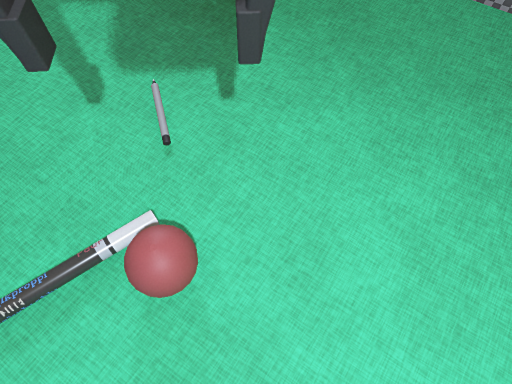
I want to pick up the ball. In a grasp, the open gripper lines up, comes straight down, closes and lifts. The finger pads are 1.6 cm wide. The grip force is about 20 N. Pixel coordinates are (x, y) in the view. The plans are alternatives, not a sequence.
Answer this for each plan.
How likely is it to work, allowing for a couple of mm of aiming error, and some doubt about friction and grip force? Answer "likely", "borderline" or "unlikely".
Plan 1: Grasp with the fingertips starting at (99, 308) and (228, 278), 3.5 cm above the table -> unlikely
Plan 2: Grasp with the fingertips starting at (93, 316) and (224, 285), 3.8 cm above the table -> unlikely
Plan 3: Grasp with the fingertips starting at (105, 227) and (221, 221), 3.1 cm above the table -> unlikely
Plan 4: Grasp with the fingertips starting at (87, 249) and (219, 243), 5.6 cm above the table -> unlikely
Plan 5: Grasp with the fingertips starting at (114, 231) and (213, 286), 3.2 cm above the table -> likely
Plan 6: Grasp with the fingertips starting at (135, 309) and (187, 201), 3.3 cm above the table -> likely
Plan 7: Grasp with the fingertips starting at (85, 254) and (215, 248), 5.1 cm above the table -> unlikely
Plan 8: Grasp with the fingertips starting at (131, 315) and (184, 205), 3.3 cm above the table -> likely
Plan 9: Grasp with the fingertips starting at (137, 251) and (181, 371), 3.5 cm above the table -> unlikely
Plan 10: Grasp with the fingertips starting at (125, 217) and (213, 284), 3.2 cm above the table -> likely
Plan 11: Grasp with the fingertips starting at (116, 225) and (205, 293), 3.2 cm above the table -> likely
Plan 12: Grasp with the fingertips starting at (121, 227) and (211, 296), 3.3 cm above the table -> likely
